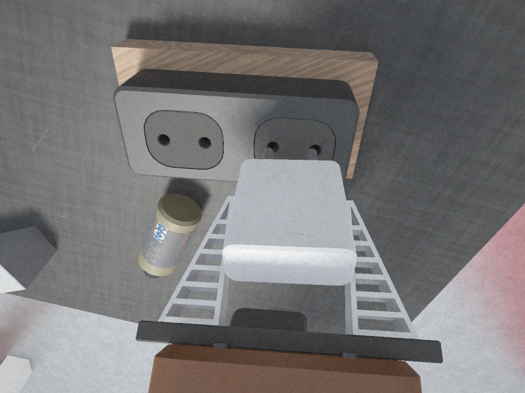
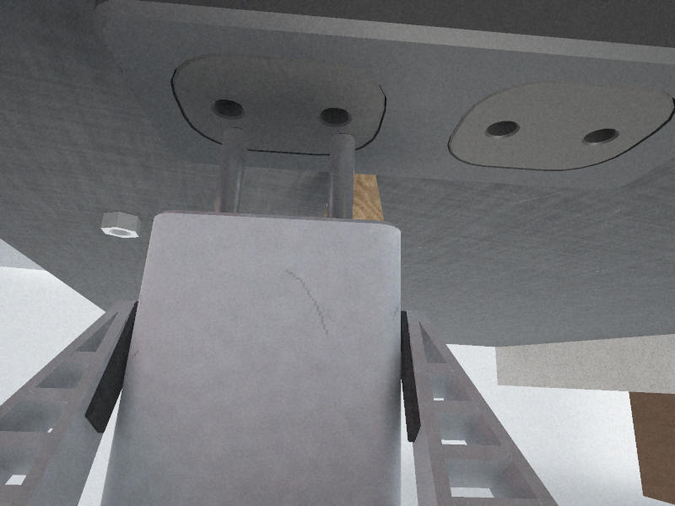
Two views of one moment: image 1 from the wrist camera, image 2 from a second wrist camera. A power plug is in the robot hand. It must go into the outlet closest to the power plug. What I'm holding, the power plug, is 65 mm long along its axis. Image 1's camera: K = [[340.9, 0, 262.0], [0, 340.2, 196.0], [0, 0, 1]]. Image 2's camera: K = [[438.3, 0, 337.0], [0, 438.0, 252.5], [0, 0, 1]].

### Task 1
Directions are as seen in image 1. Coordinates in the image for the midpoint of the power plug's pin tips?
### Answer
[290, 151]

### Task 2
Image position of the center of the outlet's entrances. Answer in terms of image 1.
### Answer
[293, 149]

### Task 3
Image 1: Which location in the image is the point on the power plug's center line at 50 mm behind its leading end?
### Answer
[288, 230]

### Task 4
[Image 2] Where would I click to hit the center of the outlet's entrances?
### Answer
[282, 113]

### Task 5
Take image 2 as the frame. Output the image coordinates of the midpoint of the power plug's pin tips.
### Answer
[290, 135]

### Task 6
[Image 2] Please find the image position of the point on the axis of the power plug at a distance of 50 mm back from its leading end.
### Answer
[263, 437]

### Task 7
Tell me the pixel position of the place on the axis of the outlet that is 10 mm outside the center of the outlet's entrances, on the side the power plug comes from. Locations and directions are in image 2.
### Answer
[278, 164]

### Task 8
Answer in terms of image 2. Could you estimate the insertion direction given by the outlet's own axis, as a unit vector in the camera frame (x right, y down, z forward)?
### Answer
[0.03, -0.96, 0.27]

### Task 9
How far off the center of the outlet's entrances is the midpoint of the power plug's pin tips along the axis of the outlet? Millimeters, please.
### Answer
4 mm

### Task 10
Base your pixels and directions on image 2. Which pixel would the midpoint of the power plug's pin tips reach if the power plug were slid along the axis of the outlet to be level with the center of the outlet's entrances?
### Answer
[291, 116]

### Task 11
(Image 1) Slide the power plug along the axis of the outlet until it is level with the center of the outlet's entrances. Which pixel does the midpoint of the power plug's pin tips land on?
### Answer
[290, 147]

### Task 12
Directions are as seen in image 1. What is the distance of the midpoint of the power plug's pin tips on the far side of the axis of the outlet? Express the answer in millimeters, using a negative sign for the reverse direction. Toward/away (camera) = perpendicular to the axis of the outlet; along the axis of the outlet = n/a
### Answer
-1

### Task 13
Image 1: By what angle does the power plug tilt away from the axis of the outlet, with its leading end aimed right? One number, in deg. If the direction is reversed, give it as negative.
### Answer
-1

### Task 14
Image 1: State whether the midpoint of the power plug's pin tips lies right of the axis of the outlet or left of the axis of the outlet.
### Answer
left

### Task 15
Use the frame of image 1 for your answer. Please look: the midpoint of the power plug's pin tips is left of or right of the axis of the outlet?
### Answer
left

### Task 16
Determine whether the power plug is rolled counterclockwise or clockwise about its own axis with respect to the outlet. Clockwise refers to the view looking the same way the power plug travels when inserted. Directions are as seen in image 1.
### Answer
counterclockwise

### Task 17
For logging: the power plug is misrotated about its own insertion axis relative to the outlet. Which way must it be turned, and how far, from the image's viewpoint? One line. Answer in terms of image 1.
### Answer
clockwise 3 degrees

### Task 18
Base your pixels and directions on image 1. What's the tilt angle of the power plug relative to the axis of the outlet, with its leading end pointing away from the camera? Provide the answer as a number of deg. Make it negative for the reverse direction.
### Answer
-2

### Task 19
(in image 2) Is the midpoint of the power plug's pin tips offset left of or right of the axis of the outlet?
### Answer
right

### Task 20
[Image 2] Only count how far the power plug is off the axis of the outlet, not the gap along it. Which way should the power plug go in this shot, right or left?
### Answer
It should go left.
